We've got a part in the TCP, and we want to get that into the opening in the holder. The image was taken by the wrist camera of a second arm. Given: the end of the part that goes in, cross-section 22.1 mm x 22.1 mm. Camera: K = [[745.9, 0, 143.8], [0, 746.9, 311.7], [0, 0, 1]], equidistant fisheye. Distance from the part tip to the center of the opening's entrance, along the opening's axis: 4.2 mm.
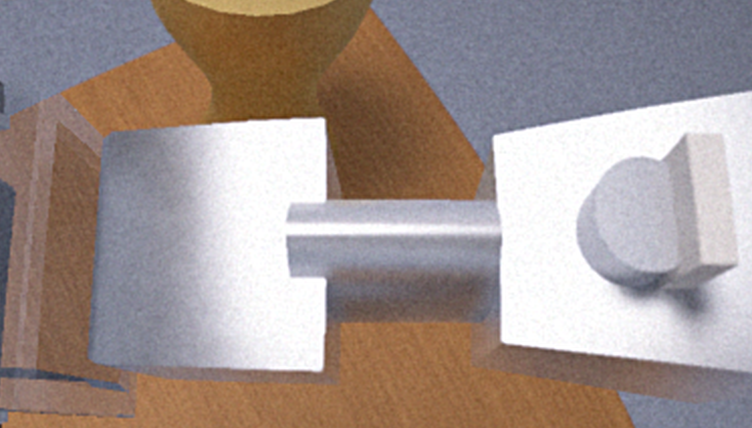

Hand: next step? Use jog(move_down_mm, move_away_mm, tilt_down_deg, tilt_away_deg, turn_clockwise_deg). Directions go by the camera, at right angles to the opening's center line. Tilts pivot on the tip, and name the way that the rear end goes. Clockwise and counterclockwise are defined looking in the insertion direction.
jog(0.2, 0.3, 0, 0, 0)

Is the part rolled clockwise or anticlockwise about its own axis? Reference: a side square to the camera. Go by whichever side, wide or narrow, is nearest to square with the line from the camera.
clockwise

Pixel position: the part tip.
(132, 268)

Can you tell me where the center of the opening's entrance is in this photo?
(96, 270)

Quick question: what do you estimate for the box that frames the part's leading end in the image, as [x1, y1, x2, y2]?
[87, 139, 166, 374]

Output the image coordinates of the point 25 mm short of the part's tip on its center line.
(372, 266)

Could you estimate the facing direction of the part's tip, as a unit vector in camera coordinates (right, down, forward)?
[-0.95, -0.01, 0.32]

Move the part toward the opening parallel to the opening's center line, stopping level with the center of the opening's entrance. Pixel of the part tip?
(95, 268)

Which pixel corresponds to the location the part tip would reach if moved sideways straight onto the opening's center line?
(133, 270)
